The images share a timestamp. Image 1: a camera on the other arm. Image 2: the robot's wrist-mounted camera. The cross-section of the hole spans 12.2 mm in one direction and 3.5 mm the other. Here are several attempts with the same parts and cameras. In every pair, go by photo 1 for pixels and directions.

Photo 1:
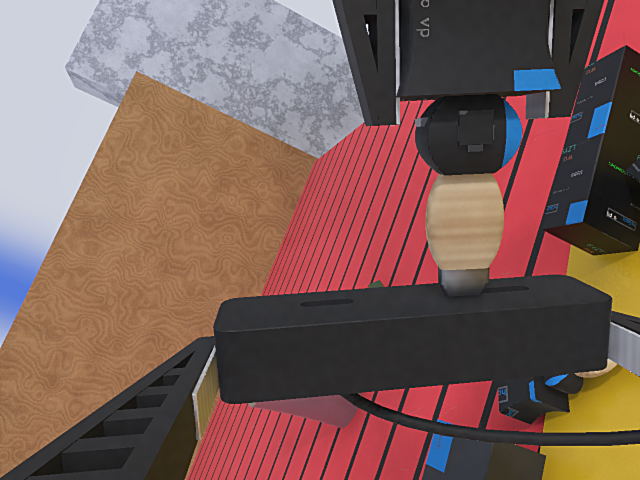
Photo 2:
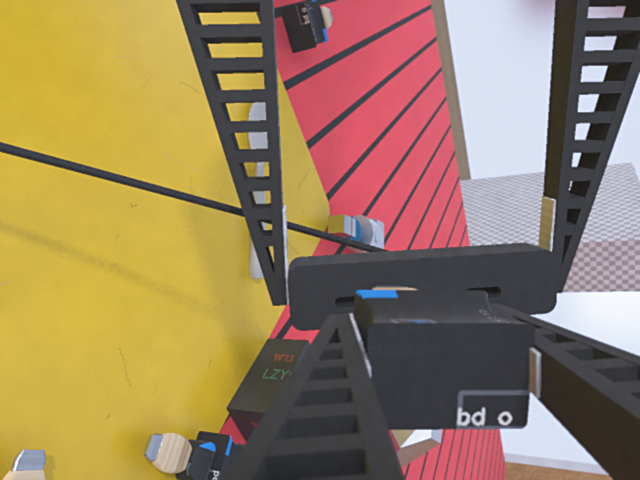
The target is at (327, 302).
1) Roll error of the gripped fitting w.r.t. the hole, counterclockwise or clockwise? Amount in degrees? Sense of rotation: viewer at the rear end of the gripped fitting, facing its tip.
4° clockwise
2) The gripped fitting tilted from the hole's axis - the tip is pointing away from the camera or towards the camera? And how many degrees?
0°
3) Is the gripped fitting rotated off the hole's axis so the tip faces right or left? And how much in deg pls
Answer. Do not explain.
0°
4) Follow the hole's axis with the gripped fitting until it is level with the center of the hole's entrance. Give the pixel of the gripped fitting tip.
(463, 297)
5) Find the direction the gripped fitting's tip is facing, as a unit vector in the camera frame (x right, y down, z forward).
[0.04, 0.98, 0.21]

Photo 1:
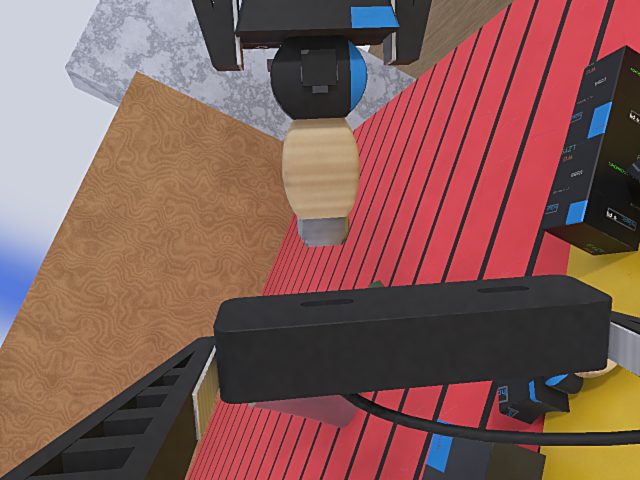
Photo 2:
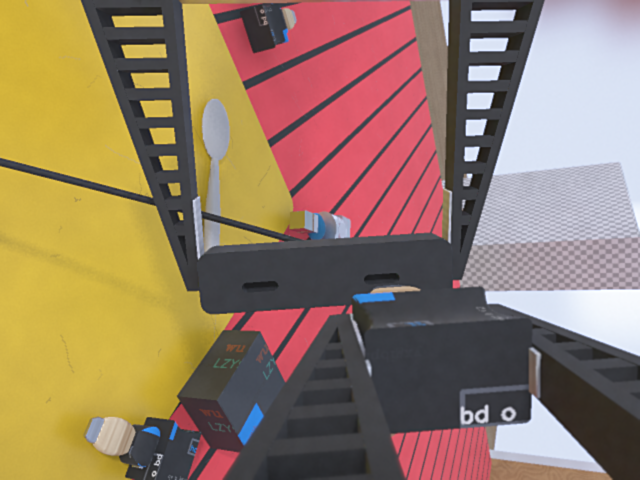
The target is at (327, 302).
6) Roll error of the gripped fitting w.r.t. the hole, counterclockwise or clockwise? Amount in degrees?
0°
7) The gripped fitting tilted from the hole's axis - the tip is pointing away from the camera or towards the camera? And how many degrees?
0°
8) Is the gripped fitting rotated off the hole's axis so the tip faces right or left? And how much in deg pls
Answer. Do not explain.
0°
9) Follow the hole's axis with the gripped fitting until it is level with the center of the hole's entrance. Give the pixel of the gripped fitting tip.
(327, 302)
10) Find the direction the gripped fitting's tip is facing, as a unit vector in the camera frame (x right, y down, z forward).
[0.04, 0.98, 0.21]

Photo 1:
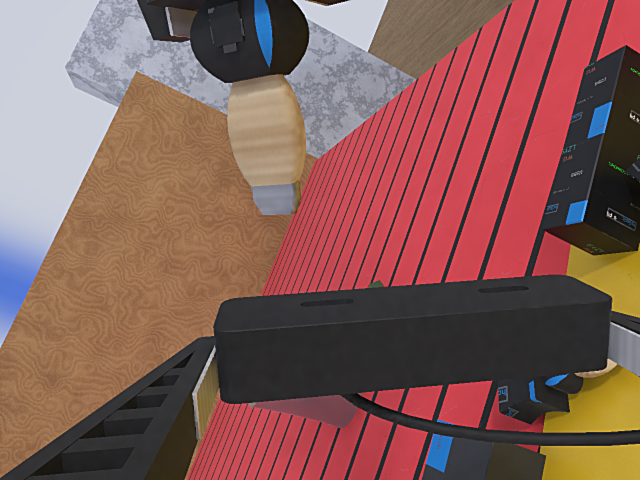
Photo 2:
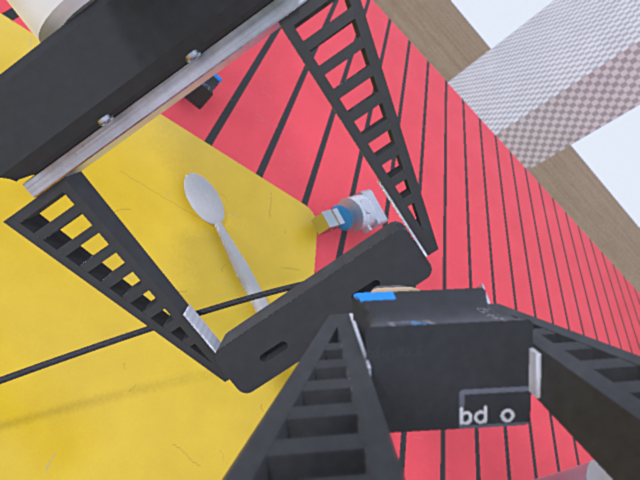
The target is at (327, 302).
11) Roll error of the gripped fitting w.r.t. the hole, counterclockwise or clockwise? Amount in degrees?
33° clockwise
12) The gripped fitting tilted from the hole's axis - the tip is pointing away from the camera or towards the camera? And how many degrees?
2° away
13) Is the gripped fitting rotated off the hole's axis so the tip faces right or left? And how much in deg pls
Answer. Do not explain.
5° right
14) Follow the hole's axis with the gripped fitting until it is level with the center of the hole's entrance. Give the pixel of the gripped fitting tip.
(286, 311)
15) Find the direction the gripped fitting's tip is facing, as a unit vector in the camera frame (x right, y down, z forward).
[0.14, 0.96, 0.24]

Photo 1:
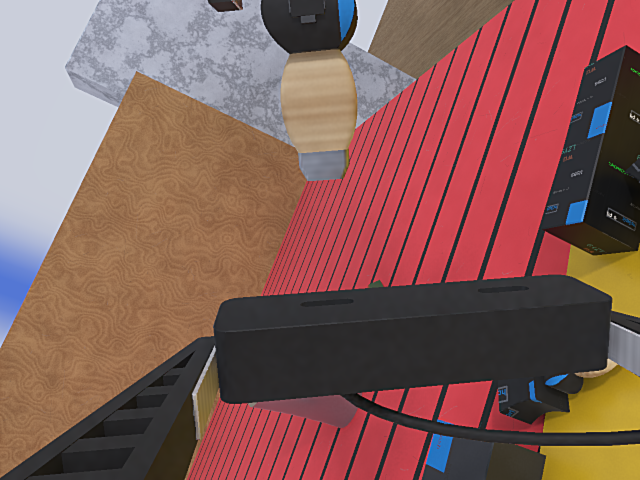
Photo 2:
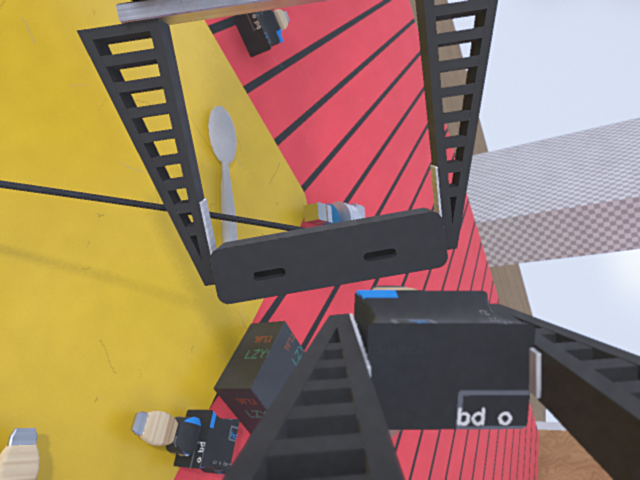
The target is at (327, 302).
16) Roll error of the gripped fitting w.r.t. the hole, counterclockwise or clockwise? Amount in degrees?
11° clockwise
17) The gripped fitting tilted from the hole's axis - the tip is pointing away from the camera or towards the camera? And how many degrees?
0°
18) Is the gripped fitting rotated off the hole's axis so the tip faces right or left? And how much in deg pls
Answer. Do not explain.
2° right
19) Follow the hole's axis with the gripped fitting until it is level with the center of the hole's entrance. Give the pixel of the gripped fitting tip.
(330, 295)
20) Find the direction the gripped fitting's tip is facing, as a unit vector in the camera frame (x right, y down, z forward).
[0.08, 0.97, 0.22]
